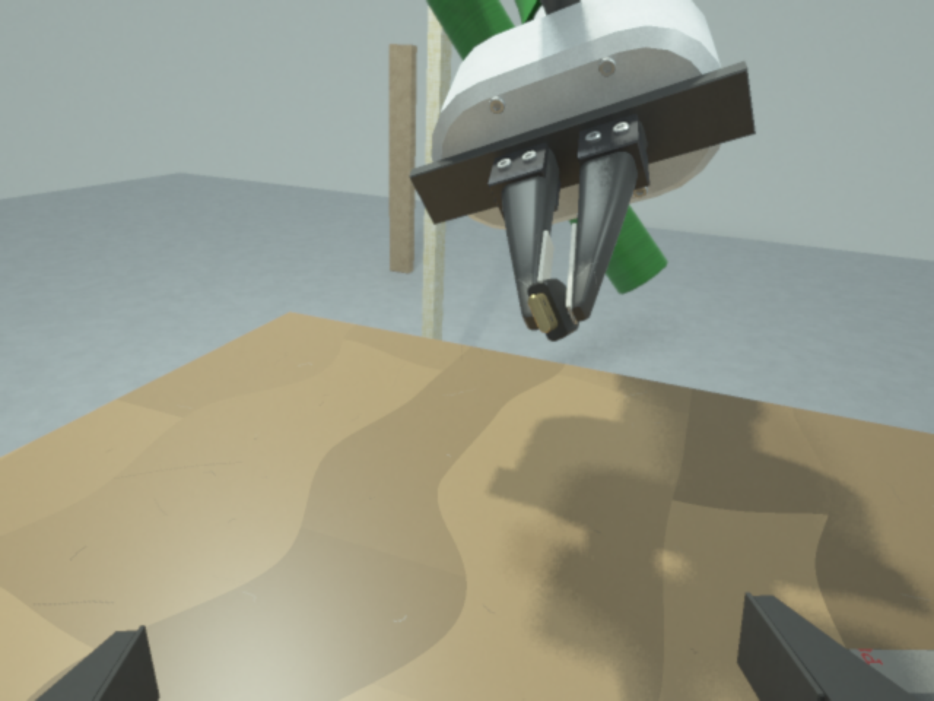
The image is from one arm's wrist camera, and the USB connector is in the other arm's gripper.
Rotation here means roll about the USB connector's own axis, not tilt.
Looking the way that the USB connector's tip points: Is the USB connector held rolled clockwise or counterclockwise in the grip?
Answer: Clockwise

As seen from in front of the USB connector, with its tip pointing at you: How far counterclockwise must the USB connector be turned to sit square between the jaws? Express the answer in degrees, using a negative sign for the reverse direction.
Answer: -11.8
